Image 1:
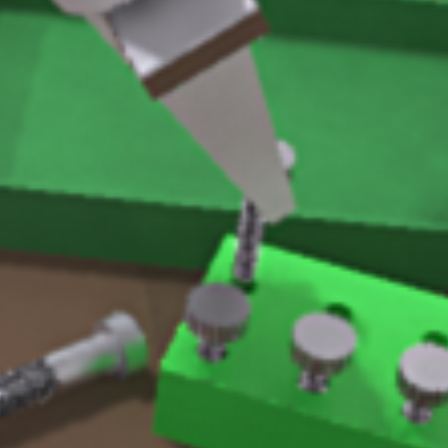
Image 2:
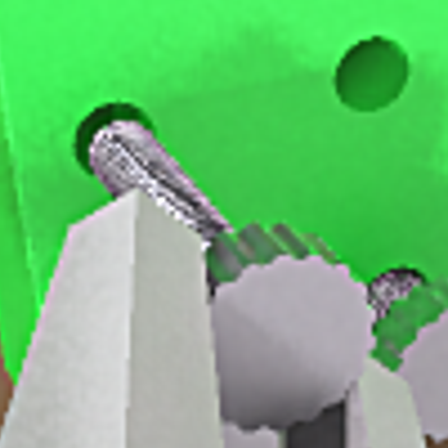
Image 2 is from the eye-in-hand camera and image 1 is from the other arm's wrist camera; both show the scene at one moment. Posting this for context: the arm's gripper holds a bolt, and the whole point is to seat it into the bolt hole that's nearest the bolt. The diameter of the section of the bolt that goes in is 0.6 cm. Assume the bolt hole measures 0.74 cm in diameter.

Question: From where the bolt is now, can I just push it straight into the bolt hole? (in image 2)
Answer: Yes. It's lined up and straight, so slide it straight in.
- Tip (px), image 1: (243, 273)
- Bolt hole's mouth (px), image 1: (242, 284)
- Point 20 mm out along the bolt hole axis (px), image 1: (253, 221)
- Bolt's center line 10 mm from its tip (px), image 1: (249, 241)
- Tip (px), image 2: (121, 151)
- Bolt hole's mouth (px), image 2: (114, 141)
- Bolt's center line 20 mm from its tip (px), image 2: (201, 250)
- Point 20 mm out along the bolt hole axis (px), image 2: (192, 237)
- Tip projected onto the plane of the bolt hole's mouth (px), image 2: (109, 136)
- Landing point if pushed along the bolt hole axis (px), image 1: (242, 283)
